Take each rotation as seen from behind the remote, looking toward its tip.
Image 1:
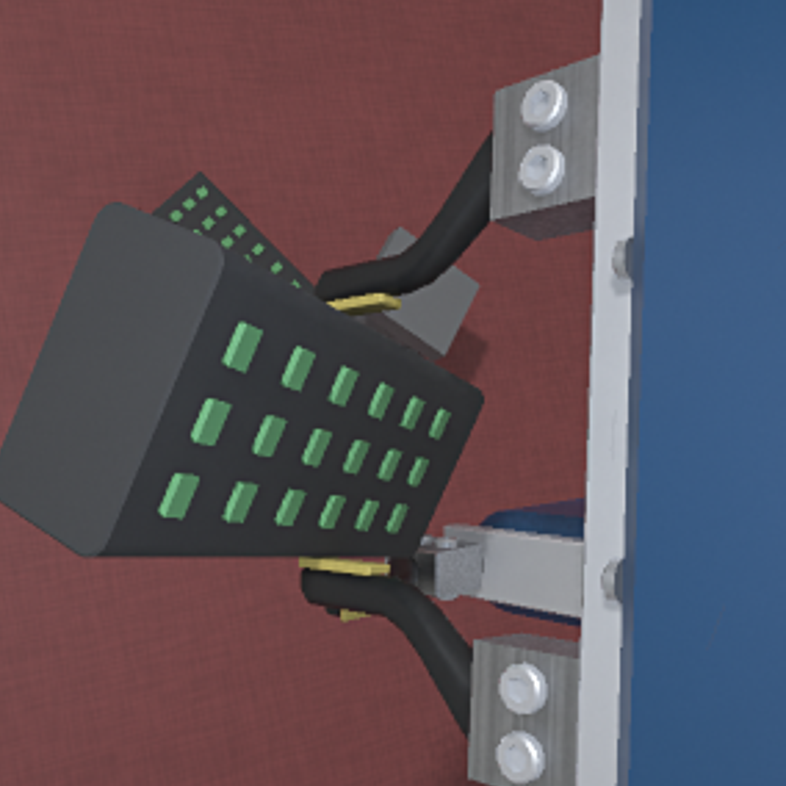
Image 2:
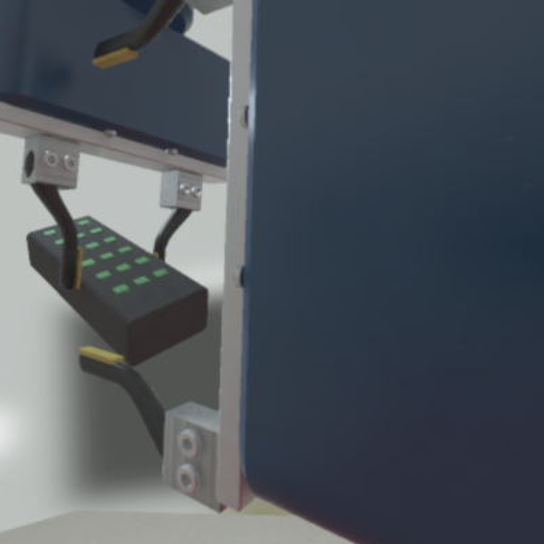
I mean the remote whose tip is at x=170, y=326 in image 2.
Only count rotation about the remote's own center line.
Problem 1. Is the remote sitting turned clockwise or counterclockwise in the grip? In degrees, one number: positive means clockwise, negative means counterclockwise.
23
